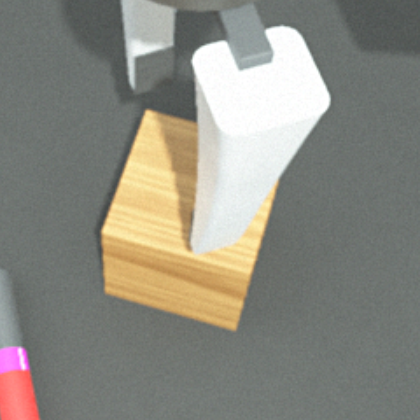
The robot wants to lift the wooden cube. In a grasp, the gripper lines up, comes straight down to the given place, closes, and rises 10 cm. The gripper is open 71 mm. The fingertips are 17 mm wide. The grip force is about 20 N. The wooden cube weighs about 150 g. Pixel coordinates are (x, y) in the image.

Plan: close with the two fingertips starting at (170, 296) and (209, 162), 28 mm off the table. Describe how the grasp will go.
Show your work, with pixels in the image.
Way in: clear.
The fingers overlap it by 35 mm from their tips.
Width at the pads: 63 mm
Once gripped, the pads press on it head-on.
Weight: about 150 g
Center of mass: (192, 223), 2 mm horizontally from the middle of where it's gripped
The pads can hold that.
Answer: It's held firmly, and lifts cleanly.
